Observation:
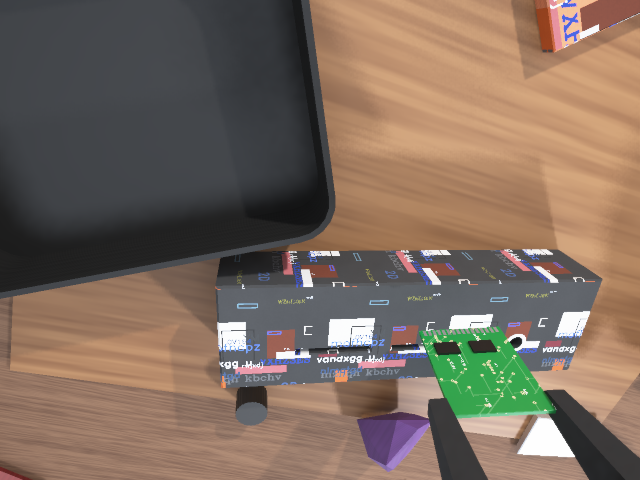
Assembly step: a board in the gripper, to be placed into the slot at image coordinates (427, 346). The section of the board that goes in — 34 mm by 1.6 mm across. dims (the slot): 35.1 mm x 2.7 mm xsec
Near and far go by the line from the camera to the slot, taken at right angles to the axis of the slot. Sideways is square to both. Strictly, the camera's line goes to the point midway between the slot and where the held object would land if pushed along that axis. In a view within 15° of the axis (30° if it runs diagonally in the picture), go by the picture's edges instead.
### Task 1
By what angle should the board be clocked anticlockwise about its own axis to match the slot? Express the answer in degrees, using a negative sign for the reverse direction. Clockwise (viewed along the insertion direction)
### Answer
-6

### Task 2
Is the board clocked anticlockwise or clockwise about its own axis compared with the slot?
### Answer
Anticlockwise

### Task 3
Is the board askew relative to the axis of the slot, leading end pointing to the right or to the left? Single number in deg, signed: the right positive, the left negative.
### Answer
+5

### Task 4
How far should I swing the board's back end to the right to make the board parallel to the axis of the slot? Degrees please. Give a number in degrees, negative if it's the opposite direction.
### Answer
+5

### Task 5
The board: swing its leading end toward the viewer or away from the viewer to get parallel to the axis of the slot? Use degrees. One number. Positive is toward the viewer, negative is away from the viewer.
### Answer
+4

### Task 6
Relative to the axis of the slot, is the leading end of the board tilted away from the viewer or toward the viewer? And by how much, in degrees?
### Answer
Away, 4°

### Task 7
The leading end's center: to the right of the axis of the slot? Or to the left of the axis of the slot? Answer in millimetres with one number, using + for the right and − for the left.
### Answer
+15.6

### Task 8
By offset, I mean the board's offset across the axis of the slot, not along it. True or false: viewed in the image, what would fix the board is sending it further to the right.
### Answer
False

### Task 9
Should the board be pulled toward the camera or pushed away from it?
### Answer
pushed

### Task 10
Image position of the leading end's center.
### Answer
[458, 330]

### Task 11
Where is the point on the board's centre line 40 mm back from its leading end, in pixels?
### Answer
[496, 399]

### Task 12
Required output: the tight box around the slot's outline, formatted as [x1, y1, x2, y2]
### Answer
[391, 342, 463, 350]

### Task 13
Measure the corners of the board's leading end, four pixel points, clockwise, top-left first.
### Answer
[419, 330], [498, 326], [498, 329], [418, 333]

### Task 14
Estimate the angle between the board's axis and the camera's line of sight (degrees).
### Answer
40°

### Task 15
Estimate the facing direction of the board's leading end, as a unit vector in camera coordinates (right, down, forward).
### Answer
[-0.02, -0.42, 0.91]

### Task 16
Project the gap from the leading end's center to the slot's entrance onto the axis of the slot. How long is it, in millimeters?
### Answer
13.1 mm

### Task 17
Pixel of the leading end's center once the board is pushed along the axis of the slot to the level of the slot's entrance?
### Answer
[446, 312]
